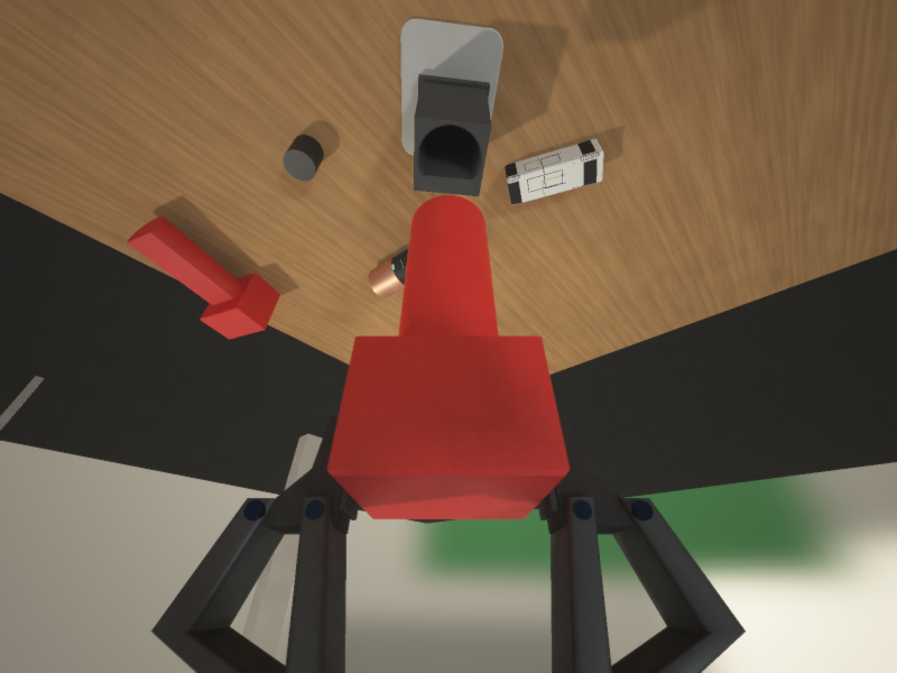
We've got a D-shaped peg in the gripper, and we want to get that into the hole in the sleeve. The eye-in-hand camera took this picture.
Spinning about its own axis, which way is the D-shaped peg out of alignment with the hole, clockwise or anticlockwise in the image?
It's out anticlockwise.

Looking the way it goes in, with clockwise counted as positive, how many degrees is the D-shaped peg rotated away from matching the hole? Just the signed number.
-5.3

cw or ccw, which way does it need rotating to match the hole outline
cw

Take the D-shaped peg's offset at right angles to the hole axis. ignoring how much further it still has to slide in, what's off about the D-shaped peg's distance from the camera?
it's too far

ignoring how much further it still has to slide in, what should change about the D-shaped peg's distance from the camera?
make it closer
